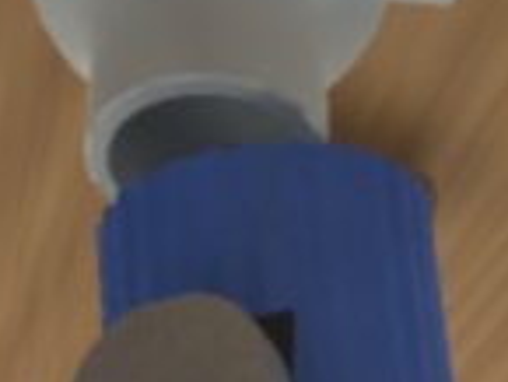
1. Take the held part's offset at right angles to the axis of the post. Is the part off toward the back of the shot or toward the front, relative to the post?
Toward the front
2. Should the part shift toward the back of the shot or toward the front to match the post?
Toward the back
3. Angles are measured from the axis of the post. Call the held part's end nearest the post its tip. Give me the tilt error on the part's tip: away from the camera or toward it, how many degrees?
Toward the camera, 10°
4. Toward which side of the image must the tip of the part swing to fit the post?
Right
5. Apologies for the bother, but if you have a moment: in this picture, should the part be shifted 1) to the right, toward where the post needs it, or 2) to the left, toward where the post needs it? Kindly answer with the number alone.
2
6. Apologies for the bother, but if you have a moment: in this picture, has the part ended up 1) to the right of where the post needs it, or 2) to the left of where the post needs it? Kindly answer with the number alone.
1
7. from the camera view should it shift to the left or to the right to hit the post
to the left
